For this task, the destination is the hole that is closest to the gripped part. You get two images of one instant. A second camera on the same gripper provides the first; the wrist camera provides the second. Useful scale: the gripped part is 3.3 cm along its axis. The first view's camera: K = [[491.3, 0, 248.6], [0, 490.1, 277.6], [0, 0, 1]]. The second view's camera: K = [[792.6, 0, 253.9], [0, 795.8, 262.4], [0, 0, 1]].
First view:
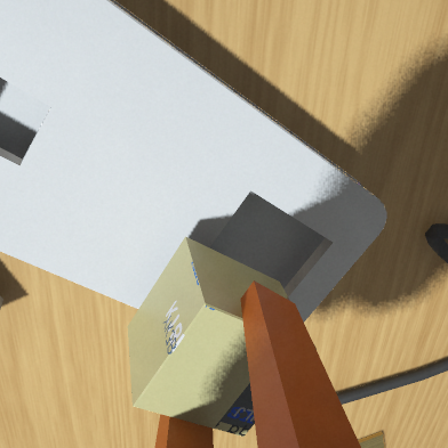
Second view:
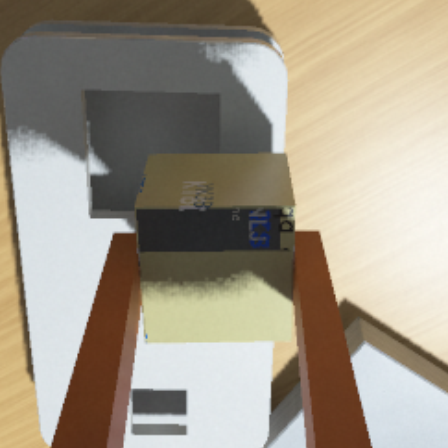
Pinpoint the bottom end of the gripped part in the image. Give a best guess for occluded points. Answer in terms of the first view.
(204, 302)
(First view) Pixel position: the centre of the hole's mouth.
(261, 260)
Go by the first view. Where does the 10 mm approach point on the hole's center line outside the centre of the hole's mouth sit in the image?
(269, 277)
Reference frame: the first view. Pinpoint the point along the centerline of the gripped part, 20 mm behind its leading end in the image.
(217, 344)
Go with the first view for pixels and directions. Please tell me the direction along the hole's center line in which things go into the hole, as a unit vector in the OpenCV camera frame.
[-0.24, -0.52, 0.82]
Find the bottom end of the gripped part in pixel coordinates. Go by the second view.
(219, 216)
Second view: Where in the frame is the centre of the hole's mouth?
(152, 158)
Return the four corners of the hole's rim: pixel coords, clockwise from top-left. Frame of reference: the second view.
(80, 89), (220, 93), (218, 220), (89, 217)
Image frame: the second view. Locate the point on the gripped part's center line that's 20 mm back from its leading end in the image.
(218, 251)
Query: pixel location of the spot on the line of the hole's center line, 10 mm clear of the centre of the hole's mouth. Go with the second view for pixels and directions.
(148, 172)
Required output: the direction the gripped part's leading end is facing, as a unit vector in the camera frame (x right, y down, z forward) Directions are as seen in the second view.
[-0.02, -0.46, 0.89]
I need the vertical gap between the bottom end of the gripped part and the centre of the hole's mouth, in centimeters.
0.89
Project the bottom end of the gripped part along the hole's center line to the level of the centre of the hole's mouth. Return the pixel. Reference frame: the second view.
(219, 202)
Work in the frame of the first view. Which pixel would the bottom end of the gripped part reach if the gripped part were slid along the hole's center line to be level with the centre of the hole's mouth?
(200, 287)
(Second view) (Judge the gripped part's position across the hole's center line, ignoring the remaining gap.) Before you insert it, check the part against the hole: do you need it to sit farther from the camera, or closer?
Closer
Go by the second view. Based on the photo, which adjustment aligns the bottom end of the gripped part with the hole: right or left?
Left
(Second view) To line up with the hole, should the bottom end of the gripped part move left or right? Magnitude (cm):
1.89 cm left
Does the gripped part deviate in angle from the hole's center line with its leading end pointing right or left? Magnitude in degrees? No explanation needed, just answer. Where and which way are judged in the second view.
0°
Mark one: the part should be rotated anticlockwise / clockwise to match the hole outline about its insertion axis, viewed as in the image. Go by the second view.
clockwise
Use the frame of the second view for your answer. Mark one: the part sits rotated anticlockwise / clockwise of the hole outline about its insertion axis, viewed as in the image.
anticlockwise
